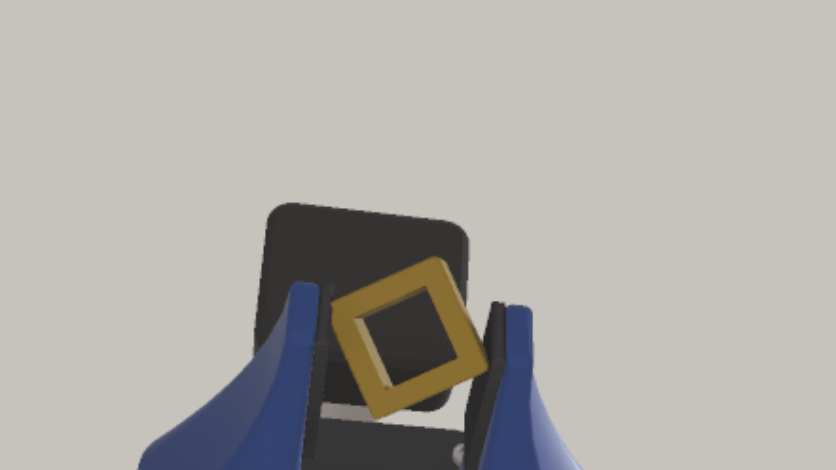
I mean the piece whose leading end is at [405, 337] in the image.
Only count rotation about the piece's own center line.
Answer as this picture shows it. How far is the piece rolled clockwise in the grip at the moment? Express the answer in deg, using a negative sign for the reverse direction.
-30

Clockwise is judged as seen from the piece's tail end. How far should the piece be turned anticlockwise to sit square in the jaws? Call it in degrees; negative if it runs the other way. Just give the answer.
30

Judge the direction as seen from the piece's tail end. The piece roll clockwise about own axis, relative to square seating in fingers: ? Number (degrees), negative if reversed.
30

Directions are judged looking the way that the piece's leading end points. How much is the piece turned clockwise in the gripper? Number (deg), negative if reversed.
30
